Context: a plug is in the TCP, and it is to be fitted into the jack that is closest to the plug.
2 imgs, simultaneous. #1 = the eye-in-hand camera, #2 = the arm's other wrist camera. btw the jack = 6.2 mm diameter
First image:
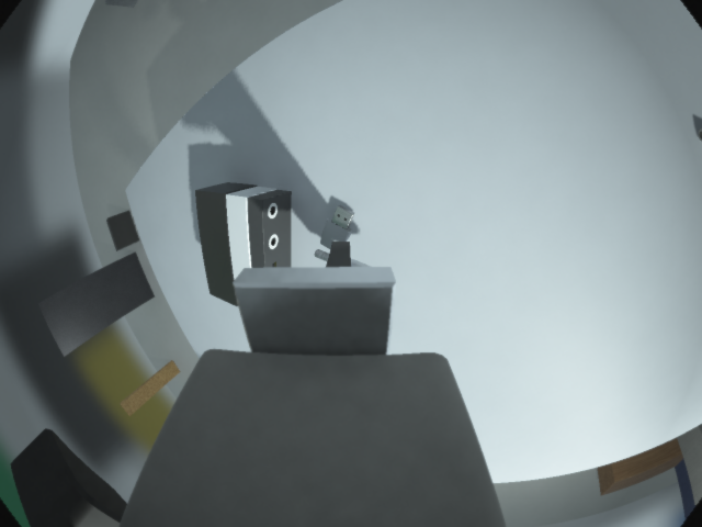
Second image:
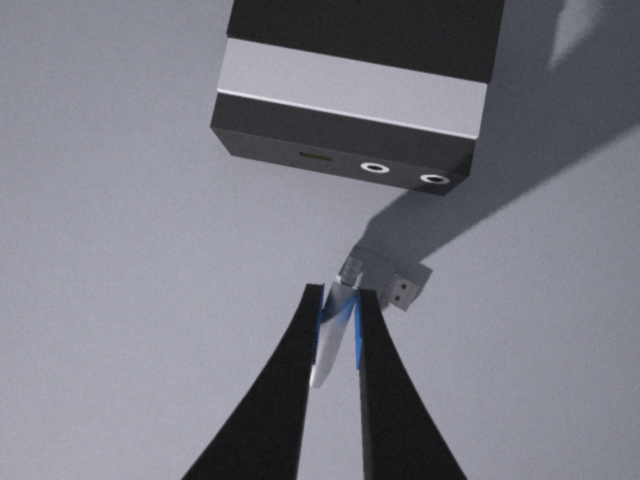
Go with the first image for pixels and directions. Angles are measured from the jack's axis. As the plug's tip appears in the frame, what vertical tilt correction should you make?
Tip tilted down

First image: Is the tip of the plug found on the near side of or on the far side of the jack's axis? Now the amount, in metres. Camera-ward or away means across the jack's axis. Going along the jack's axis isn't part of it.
0.0006 m to the far side
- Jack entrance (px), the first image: [273, 241]
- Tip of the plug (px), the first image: [315, 252]
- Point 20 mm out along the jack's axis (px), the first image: [297, 247]
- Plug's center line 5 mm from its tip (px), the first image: [322, 255]
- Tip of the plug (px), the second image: [356, 257]
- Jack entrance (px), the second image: [374, 167]
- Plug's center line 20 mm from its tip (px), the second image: [337, 309]
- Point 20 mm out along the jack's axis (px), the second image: [364, 220]
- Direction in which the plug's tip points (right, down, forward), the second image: [0.34, -0.93, 0.09]
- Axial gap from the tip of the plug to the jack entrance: 0.0340 m
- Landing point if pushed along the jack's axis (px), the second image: [373, 167]
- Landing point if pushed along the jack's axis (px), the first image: [273, 242]
